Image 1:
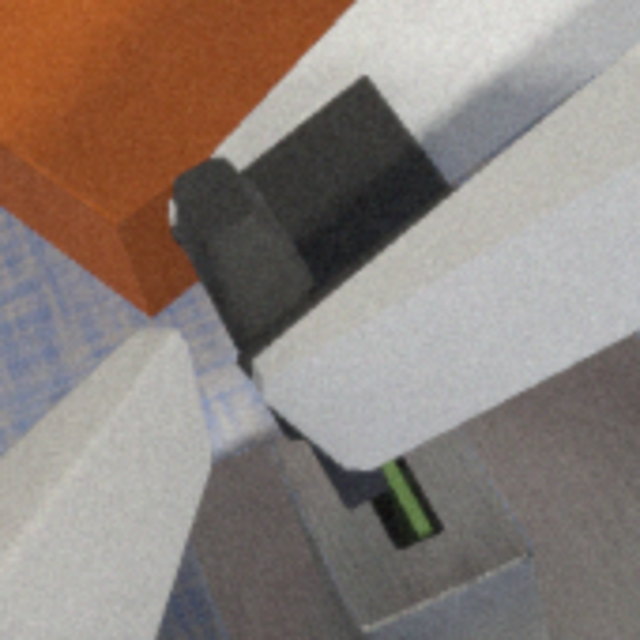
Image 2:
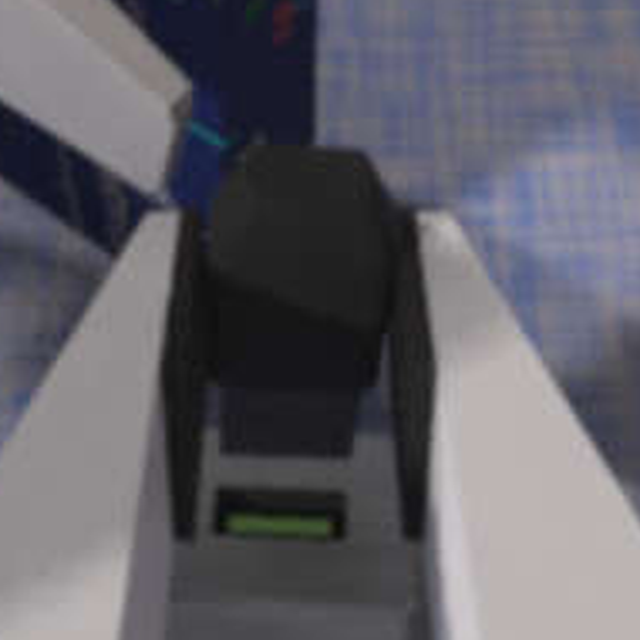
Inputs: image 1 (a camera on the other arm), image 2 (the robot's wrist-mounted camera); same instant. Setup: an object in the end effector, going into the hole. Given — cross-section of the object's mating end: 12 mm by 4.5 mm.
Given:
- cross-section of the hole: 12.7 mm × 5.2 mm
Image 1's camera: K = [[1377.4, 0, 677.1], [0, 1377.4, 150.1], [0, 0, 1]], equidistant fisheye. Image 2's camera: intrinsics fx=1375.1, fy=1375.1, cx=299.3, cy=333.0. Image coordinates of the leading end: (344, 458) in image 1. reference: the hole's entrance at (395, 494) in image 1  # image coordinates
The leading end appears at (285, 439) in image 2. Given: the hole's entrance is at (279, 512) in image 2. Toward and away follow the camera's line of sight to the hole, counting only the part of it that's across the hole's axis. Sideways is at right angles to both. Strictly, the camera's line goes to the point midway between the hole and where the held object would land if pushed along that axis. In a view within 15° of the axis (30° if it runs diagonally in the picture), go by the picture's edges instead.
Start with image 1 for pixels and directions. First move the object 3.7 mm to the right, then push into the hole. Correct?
No. Swing the object's back end 7° to the right, pivoting on its leading end. Turn it 3° clockwise, as seen from its back end. Then make that move, and guide it straight in.
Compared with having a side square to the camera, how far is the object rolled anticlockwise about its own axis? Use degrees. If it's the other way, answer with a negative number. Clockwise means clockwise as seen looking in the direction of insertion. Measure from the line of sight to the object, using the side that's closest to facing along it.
3
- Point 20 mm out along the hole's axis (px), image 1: (359, 360)
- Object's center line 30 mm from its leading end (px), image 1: (229, 230)
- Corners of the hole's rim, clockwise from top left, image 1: (347, 459), (394, 439), (446, 530), (396, 552)
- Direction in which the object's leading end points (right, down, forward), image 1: [0.13, 0.74, 0.65]
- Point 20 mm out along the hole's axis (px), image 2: (277, 406)
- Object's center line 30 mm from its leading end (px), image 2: (305, 206)
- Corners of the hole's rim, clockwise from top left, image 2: (215, 485), (348, 491), (346, 541), (210, 535)
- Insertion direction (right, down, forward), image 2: [0.00, 0.55, 0.84]
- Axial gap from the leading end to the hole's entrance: 7.7 mm
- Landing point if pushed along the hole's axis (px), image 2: (286, 477)
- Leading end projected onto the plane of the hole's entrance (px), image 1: (359, 506)
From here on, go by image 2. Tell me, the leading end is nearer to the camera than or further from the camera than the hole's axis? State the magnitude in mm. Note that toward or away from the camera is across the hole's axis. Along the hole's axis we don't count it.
Further, 3.7 mm
